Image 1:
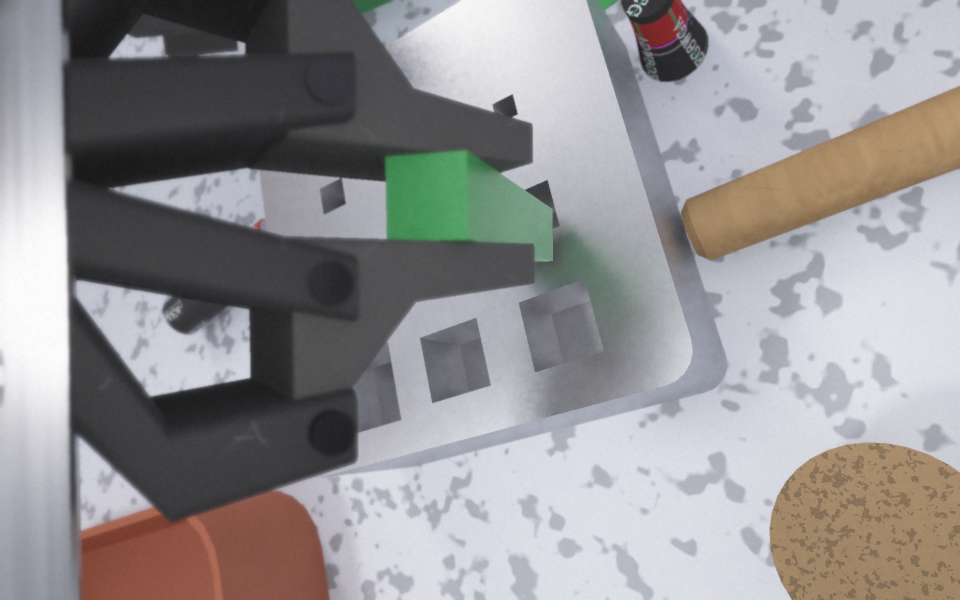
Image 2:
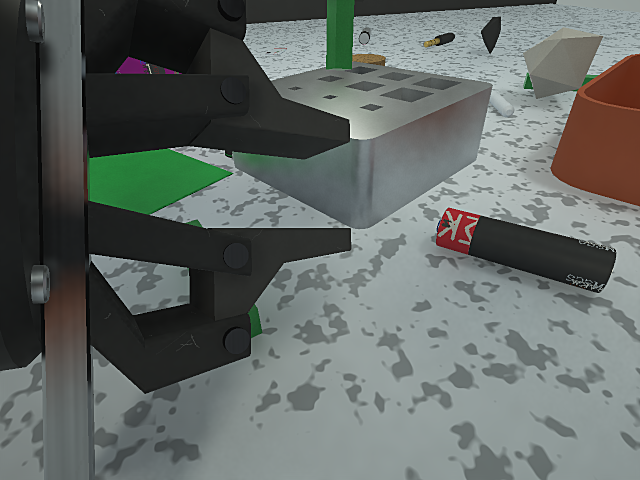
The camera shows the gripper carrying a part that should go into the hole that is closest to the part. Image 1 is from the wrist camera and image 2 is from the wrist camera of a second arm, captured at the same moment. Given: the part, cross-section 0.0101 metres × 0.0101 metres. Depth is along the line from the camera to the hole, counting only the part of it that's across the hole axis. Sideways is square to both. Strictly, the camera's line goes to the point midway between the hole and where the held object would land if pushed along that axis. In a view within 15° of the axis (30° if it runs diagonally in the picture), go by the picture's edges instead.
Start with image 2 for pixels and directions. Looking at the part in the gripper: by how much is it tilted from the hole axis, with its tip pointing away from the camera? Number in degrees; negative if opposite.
-16

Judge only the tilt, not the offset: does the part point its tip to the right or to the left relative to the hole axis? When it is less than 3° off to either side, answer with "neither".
neither

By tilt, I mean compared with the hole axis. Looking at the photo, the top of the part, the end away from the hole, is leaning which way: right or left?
right

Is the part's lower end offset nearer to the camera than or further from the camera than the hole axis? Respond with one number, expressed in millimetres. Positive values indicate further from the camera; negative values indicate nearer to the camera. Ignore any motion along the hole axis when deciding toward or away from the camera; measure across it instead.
3.8

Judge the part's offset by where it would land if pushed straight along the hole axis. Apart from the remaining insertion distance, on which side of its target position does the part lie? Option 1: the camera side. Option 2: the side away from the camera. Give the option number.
2

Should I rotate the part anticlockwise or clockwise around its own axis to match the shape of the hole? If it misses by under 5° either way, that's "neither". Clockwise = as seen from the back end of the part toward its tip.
Anticlockwise
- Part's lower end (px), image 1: (527, 236)
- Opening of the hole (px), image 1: (530, 212)
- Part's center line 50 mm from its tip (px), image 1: (440, 202)
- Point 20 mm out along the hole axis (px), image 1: (483, 181)
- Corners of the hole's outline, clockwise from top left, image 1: (503, 199), (547, 179), (559, 225), (514, 244)
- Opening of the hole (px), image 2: (330, 78)
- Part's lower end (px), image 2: (338, 69)
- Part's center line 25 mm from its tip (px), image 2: (340, 15)
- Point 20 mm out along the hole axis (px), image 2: (329, 35)
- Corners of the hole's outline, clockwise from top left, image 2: (316, 79), (330, 75), (343, 78), (330, 82)
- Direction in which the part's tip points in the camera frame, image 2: [-0.01, 0.94, 0.35]
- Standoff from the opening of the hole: 3.6 mm
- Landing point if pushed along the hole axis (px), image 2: (338, 76)
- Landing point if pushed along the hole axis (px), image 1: (534, 240)

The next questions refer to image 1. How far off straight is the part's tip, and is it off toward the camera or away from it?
16°, away from the camera

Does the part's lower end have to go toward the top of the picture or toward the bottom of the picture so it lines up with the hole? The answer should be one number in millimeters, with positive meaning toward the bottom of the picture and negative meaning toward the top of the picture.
-4.4

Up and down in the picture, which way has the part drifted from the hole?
Down
